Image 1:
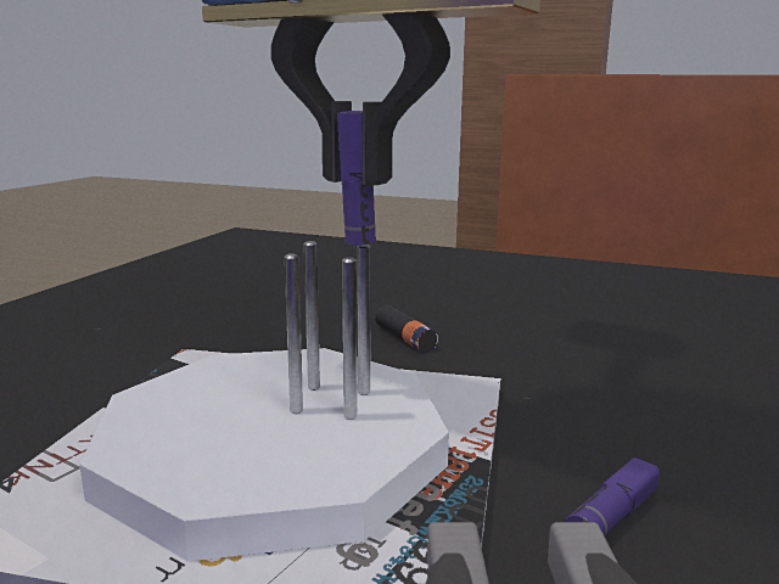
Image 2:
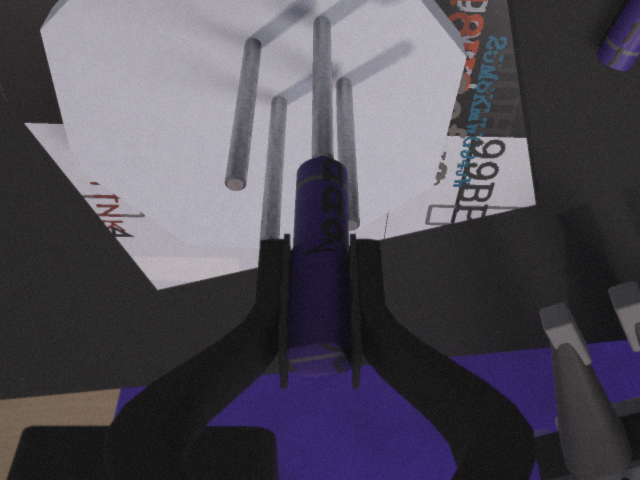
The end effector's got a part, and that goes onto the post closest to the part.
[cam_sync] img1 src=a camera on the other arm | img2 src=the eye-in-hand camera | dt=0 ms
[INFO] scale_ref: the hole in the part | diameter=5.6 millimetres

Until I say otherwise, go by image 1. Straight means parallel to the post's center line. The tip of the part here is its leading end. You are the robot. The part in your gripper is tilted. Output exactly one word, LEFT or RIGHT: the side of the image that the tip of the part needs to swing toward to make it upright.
LEFT

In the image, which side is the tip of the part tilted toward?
Right

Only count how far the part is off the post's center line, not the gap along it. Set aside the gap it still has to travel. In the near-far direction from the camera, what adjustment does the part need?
Move it farther from the camera.

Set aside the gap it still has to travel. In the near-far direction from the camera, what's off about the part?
It's too near the camera.

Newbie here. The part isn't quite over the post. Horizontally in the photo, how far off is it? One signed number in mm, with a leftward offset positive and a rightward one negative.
+1.3 mm

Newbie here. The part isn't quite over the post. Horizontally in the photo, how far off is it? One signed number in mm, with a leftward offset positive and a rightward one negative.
+1.3 mm

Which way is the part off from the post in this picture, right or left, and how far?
Left, 1.3 mm

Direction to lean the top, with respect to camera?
Away from the camera.
